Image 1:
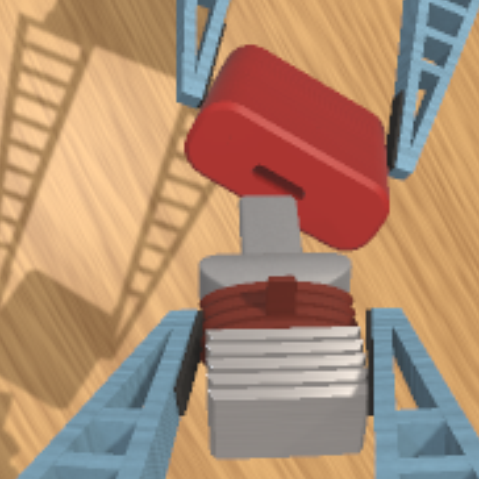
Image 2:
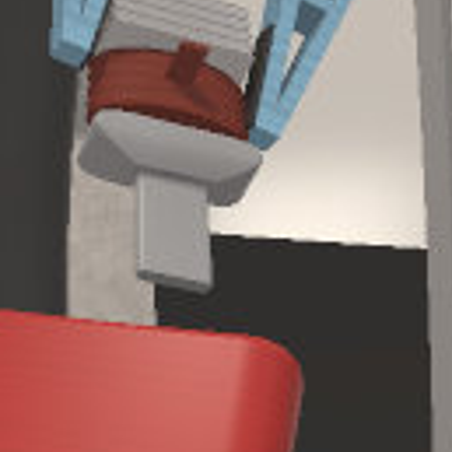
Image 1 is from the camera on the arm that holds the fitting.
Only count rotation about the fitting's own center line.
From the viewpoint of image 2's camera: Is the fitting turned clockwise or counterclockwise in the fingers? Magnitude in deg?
7° counterclockwise
